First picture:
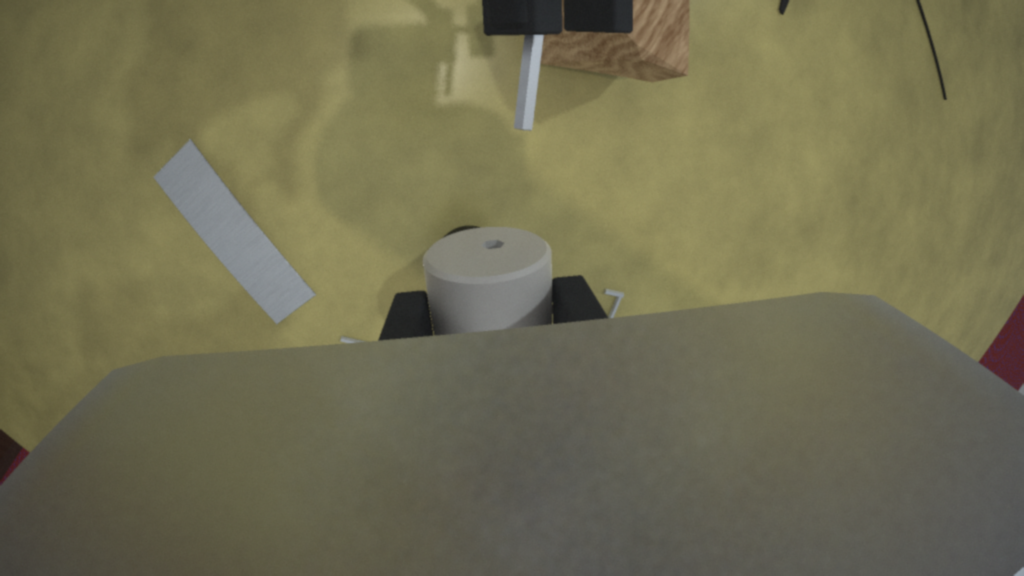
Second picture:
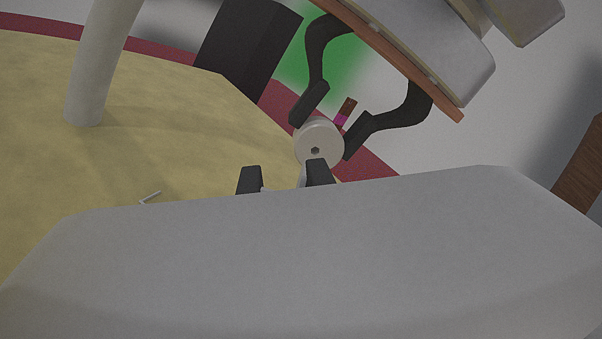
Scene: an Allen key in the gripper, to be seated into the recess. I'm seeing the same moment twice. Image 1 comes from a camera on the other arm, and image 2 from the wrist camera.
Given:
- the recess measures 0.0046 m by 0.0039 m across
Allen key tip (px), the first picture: (523, 129)
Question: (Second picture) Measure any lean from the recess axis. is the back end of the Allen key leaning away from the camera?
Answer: no
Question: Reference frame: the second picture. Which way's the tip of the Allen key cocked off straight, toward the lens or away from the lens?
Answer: Away
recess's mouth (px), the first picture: (492, 244)
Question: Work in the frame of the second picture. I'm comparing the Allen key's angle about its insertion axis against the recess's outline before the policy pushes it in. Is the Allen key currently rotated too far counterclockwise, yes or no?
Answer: Yes.
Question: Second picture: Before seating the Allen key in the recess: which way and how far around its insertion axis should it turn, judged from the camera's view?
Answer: clockwise 15°
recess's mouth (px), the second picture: (315, 151)
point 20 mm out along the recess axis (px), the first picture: (485, 139)
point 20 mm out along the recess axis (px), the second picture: (321, 168)
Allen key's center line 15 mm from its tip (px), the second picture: (303, 178)
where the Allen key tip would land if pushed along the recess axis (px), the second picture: (302, 144)
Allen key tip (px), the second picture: (307, 162)
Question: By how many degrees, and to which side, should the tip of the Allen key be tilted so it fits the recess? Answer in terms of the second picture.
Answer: 9° to the left
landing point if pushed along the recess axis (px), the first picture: (527, 240)
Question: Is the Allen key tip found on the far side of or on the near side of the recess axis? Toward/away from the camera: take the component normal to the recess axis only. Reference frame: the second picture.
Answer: near side
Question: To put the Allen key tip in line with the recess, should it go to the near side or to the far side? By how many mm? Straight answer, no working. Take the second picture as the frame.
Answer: far side, 4.9 mm
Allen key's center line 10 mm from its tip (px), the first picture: (529, 73)
